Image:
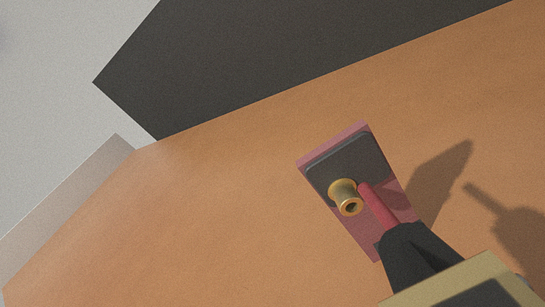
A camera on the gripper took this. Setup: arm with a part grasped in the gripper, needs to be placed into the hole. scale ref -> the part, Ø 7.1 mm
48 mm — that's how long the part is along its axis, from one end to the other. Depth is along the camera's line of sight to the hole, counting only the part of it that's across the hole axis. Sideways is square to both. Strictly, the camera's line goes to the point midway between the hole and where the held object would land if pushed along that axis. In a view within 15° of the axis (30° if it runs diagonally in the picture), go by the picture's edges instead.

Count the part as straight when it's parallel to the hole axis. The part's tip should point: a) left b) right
b
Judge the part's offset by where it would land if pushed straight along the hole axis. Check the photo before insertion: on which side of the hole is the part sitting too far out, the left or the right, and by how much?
The right, 11.0 mm
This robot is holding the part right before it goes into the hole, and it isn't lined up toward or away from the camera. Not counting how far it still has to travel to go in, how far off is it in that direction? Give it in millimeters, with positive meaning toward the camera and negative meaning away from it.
+13.4 mm
